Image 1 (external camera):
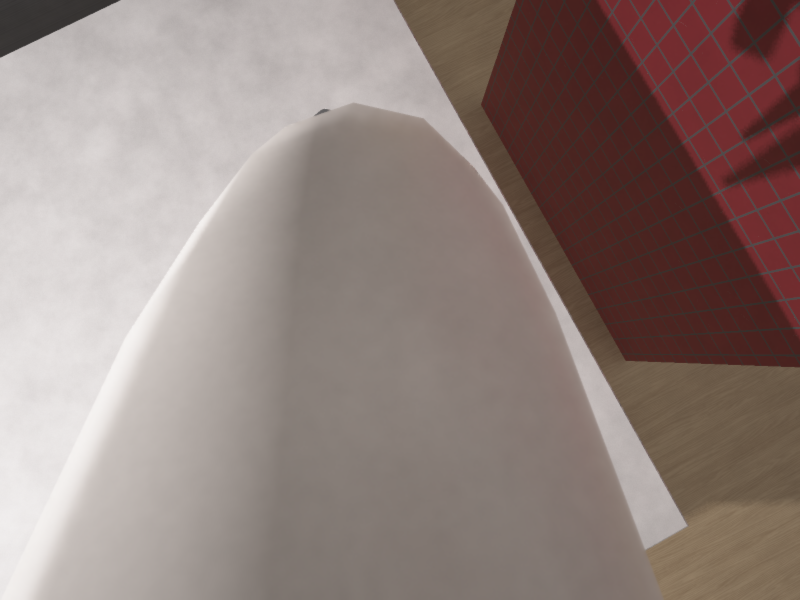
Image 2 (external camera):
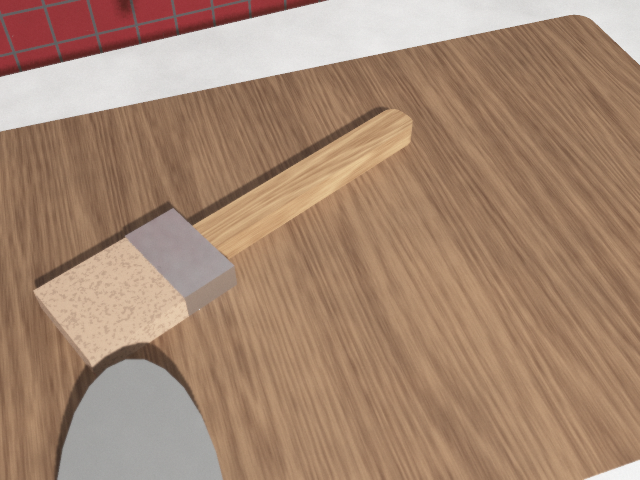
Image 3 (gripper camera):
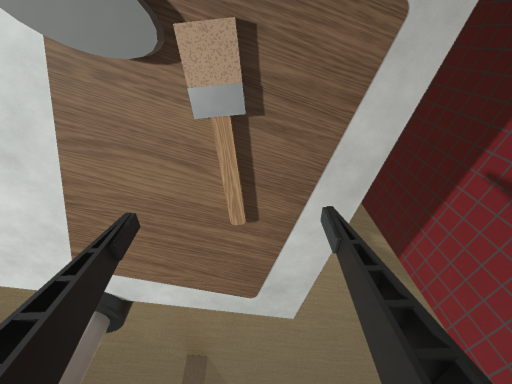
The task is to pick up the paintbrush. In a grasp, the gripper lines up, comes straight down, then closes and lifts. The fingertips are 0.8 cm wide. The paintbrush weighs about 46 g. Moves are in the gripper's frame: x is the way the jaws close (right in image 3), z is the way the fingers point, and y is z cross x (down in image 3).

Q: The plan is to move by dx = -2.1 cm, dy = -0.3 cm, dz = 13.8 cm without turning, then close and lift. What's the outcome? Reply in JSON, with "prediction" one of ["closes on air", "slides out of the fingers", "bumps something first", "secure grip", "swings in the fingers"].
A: {"prediction": "secure grip"}

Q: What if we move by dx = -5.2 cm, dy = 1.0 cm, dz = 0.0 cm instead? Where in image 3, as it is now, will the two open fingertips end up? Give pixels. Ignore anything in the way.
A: (35, 239) and (210, 233)

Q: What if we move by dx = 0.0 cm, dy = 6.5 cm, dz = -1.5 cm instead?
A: (162, 326) and (313, 321)

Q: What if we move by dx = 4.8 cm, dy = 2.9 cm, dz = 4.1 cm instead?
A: (246, 212) and (372, 208)

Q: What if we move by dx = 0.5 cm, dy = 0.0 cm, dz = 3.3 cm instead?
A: (169, 182) and (315, 177)
